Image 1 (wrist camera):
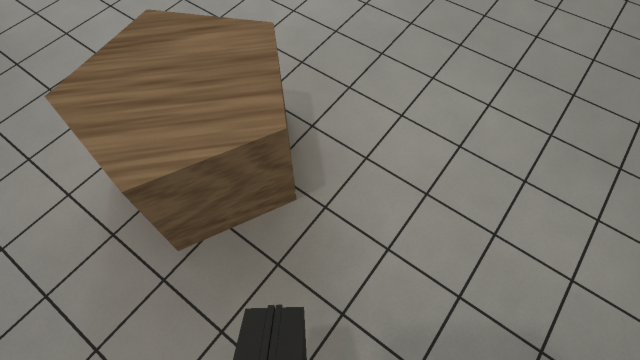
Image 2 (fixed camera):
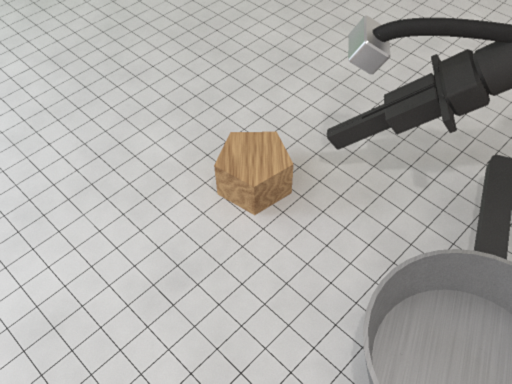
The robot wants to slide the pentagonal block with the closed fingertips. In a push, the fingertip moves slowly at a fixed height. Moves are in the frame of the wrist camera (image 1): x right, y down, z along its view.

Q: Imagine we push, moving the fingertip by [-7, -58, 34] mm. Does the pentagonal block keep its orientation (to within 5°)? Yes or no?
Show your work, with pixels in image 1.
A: The push goes from [278, 339] to [267, 103].
In image 1, it goes mostly up.
The center of mass is at [196, 126]. Projected to the push's height, it's at [182, 94].
The push's line passes right of the center of mass.
Pushing up, right of the center of mass, turns it counterclockwise.
Answer: No
